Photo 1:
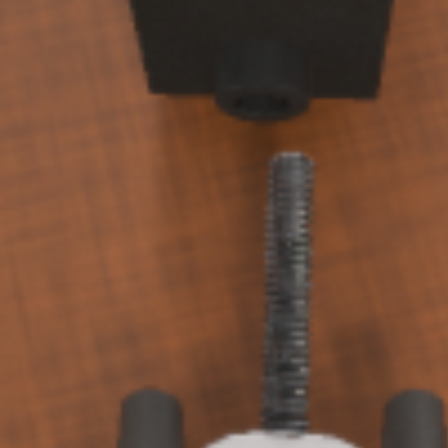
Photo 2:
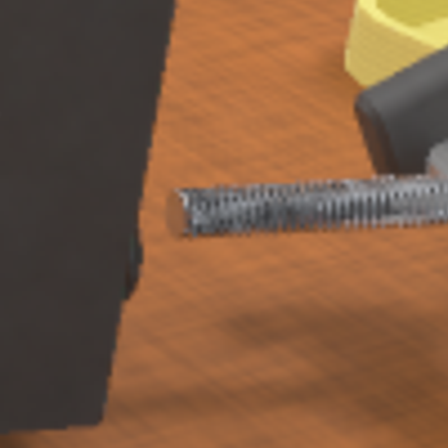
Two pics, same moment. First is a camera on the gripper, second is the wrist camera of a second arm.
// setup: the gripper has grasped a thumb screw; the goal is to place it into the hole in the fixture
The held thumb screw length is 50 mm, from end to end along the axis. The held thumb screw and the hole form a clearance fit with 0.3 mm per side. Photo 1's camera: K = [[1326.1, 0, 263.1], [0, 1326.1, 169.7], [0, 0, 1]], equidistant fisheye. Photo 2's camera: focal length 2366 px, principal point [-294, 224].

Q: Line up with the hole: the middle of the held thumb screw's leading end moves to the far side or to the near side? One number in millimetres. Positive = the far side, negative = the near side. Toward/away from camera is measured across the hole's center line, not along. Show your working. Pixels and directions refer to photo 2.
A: Photo 2: tip at [174, 214], hole at [120, 247]
Photo 1: tip at [292, 159], hole at [262, 105]
Let g be the gap along the axis, d the offset away from photo 2's camera, and s the offset downward in photo 2
s ≈ -3.3 mm
In photo 2 it looks 6.1 mm out along the axis: 0.92 g - 0.4 d = 6.1
In photo 1 it looks 4.0 mm across the axis (right is positive): 0.88 d - 0.47 s = 4.0
Solving: g = 7.8 mm, d = 2.8 mm
Answer: -2.8

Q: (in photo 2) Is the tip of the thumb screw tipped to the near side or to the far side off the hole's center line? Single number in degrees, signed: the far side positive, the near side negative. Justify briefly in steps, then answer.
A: Tip at [174, 214]
30 mm back along its center line: [416, 201]
If it were straight, that would be at [416, 201]
The difference has a component of 0.0 px to the far side
At about 4.61 px/mm, that's 0.0 / 4.61 = 0.0 mm
Its back end leans asin(0.0 / 30) = 0° that way
Answer: 0

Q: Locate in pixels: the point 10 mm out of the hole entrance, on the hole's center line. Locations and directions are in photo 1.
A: [259, 179]

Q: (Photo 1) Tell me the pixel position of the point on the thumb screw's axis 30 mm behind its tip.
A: [285, 400]

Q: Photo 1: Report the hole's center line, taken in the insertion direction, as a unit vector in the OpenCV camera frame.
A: [0.03, -0.94, 0.35]

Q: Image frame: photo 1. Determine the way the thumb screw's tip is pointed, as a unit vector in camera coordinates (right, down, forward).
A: [0.03, -0.94, 0.35]

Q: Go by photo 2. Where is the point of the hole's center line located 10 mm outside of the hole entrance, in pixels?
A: [204, 242]

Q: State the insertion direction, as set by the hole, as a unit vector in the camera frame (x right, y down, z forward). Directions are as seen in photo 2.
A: [-0.97, 0.05, -0.24]

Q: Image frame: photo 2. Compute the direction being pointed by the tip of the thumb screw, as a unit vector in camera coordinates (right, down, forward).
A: [-0.97, 0.05, -0.24]

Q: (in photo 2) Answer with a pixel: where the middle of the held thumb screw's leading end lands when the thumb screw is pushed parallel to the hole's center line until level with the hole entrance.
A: [109, 218]

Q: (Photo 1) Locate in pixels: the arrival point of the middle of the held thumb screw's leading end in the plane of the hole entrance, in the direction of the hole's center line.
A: [293, 101]

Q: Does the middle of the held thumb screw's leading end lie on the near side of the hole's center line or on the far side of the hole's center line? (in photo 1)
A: near side

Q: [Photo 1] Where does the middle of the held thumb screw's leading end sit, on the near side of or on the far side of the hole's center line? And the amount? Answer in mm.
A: near side, 1.5 mm

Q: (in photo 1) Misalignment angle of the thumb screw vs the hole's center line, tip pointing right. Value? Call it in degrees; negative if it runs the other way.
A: 0

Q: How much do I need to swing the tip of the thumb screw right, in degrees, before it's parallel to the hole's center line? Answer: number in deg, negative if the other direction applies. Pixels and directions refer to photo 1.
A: 0

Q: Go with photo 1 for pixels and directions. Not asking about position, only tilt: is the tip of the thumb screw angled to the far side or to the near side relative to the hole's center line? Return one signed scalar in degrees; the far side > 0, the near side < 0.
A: 0
